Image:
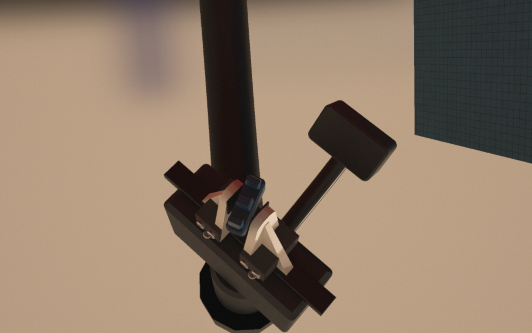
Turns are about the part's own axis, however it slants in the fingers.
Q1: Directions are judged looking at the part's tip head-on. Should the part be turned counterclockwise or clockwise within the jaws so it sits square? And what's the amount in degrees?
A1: Clockwise, 17°
